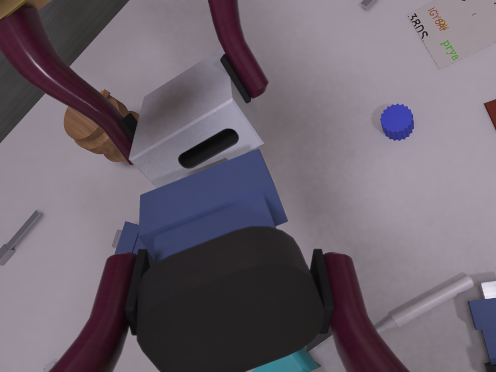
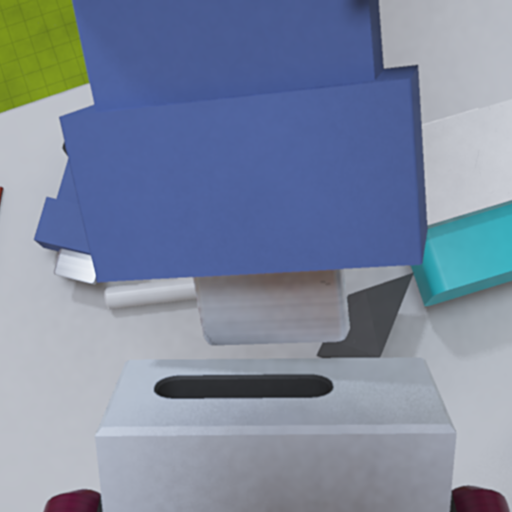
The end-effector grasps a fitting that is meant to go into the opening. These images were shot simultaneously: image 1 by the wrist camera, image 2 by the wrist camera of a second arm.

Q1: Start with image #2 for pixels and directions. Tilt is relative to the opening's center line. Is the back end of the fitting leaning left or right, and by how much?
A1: Left, 7°
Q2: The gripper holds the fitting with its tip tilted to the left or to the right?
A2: The tip is tilted to the right.
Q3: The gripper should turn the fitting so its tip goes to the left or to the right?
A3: So the tip goes to the left.
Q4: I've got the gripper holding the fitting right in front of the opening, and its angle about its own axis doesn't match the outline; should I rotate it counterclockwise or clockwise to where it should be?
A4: Rotate it 13° counterclockwise.
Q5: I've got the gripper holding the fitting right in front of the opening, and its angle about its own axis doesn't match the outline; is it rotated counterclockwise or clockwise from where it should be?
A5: It's rotated 13° clockwise from where it should be.
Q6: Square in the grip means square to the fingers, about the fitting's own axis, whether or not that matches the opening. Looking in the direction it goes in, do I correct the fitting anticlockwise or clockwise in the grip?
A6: clockwise
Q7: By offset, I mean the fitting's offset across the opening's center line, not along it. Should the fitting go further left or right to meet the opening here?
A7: left
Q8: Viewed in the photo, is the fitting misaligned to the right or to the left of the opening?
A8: Right
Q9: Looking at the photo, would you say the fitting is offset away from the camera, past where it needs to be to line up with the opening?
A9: Yes
